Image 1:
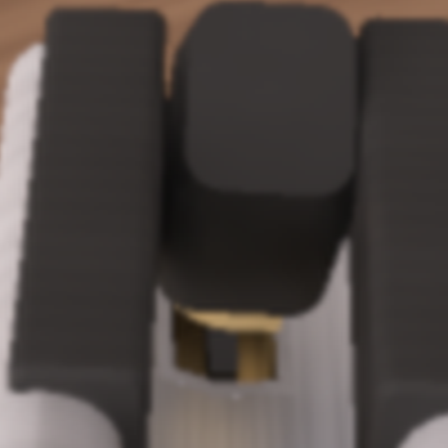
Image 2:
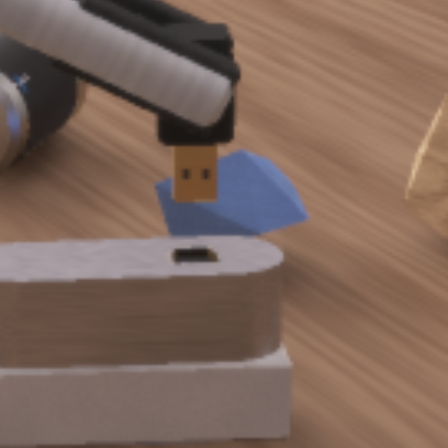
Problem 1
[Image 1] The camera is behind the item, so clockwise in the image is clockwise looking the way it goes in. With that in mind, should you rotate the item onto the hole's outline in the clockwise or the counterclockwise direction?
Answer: Rotate it in the counterclockwise direction.

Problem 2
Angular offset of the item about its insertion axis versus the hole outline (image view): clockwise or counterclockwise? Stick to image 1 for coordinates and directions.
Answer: clockwise

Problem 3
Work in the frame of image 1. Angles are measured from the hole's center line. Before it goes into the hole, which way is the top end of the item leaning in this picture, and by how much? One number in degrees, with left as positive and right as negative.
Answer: -3°

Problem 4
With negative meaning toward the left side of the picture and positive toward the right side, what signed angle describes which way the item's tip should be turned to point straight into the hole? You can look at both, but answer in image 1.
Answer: +3°

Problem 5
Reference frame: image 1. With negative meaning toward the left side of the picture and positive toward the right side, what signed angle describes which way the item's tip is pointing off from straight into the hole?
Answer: -3°
